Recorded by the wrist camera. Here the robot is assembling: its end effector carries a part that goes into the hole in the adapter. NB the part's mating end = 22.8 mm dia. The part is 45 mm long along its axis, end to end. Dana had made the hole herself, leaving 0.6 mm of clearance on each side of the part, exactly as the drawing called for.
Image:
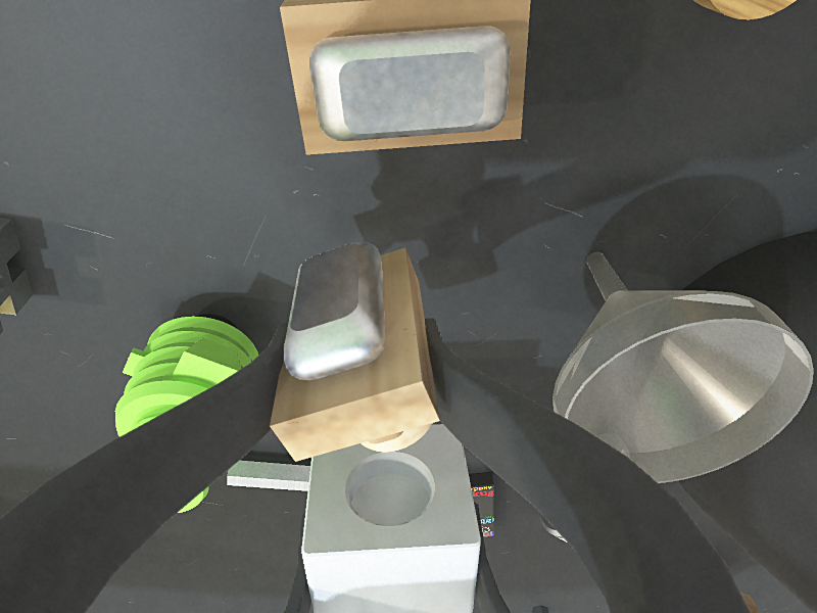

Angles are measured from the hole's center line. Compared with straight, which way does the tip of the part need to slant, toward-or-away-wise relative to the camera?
Toward the camera
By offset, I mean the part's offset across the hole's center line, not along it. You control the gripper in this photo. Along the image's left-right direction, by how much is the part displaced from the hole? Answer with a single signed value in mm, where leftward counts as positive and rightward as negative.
-2 mm
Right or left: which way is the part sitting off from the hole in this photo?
right
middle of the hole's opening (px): [390, 486]
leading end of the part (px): [396, 417]
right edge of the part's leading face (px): [435, 406]
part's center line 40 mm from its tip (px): [335, 300]
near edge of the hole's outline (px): [391, 523]
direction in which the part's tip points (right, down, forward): [0.32, 0.76, 0.56]
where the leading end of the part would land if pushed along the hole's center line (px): [397, 486]
